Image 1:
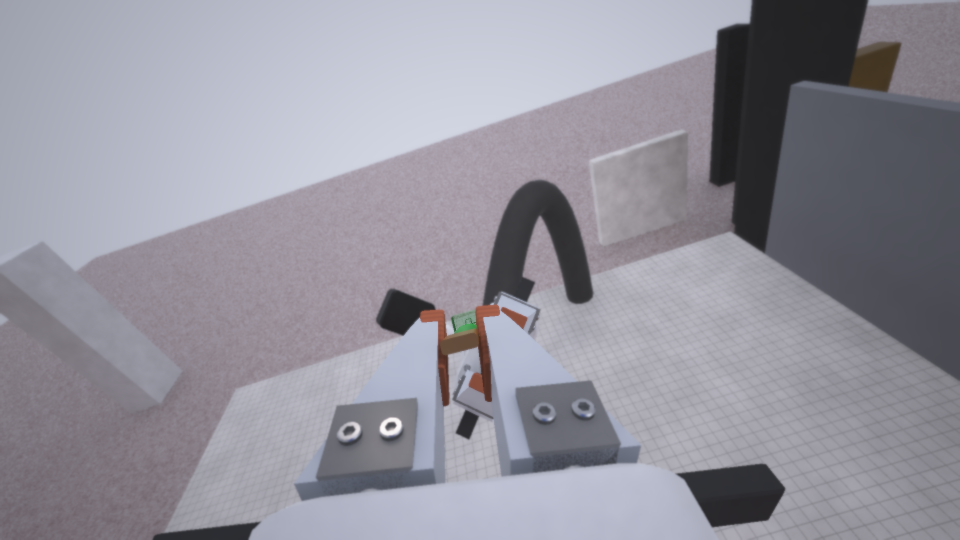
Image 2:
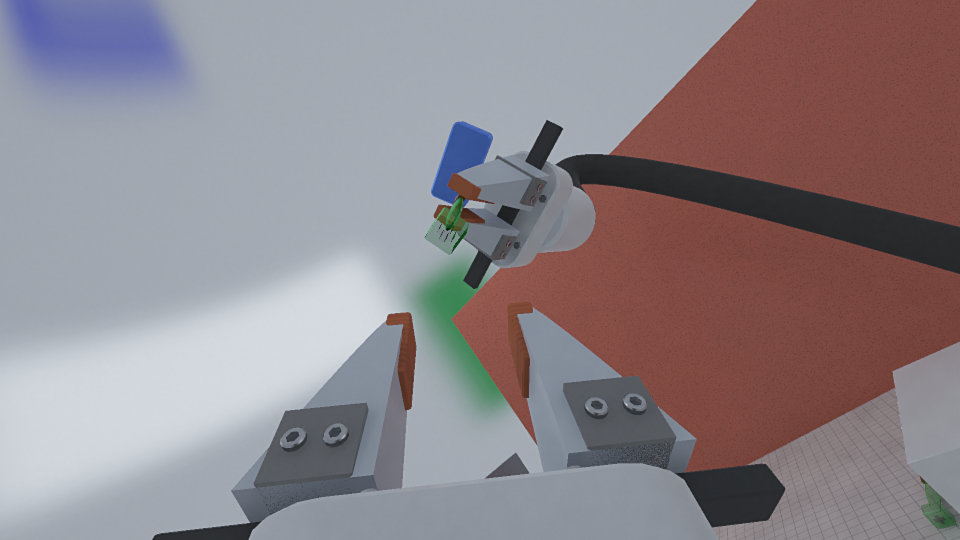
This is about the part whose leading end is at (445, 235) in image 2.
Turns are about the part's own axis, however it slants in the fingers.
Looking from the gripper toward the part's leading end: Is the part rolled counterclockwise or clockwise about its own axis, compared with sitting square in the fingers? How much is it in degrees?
Counterclockwise, 9°
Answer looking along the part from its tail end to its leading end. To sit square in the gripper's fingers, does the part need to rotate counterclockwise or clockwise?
Clockwise
